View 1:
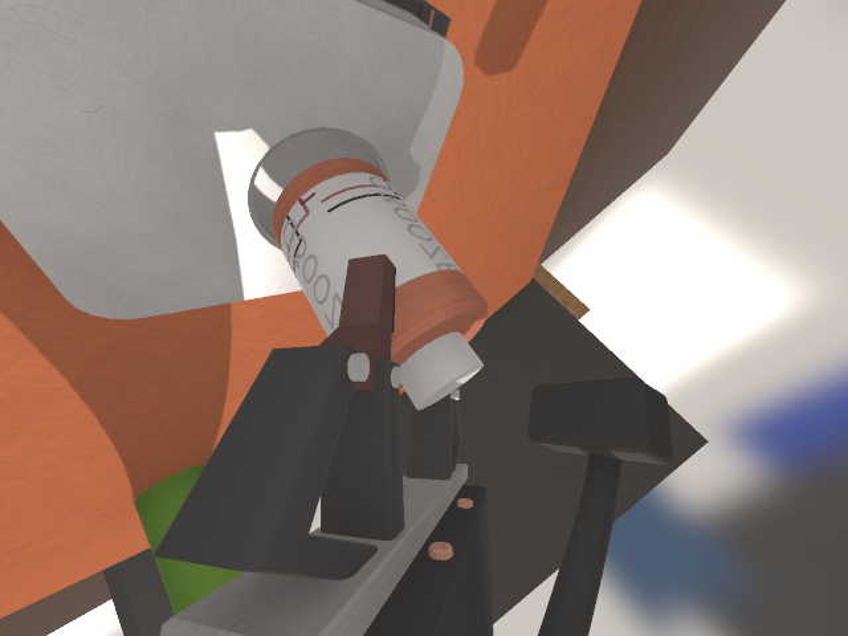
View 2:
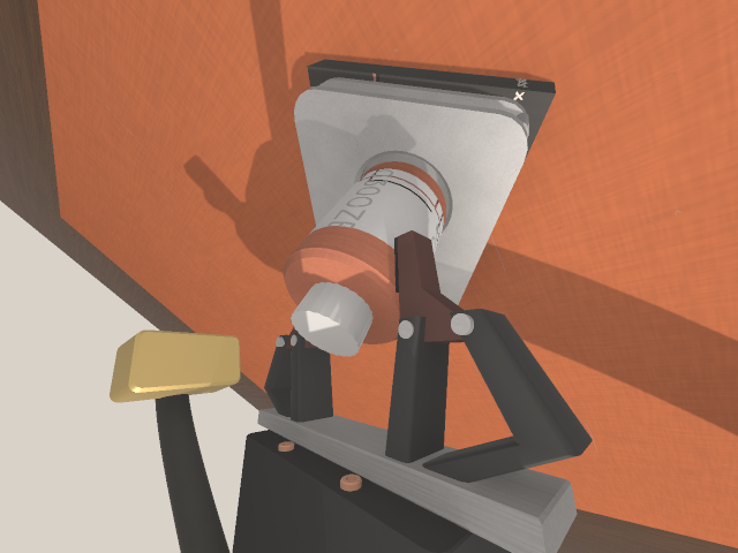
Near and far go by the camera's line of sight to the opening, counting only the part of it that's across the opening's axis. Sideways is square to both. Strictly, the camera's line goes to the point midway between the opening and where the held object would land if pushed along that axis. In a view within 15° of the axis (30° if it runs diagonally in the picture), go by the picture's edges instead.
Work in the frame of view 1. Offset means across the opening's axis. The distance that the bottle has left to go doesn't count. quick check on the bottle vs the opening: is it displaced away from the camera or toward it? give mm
away from the camera, 2.1 mm
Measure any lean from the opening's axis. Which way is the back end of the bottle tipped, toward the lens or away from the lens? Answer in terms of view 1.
Away from the lens
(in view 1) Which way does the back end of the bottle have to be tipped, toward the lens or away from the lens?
Toward the lens
